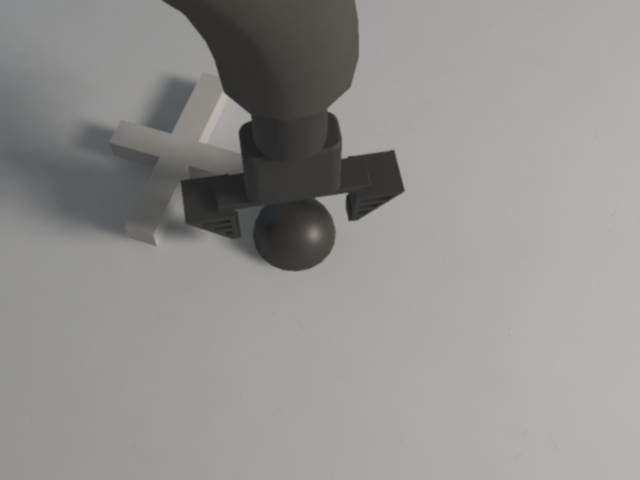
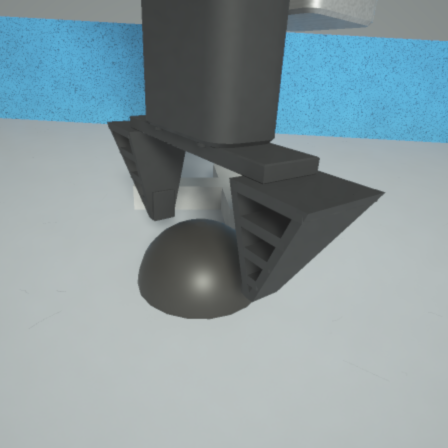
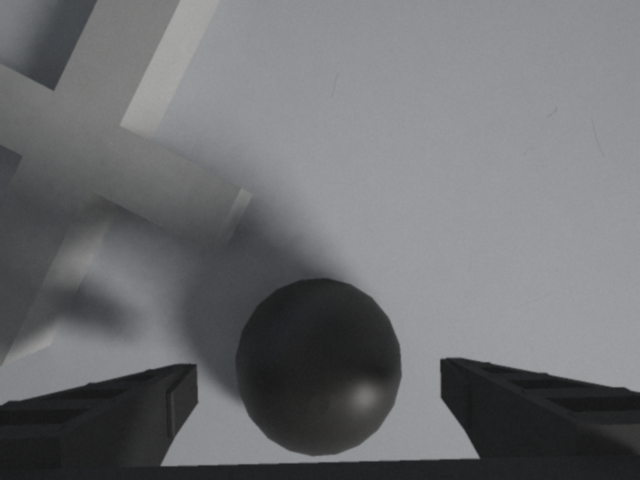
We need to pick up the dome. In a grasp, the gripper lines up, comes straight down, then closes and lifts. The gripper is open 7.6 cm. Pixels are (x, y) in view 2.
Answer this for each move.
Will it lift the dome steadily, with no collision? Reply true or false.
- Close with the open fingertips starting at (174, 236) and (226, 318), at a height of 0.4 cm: true
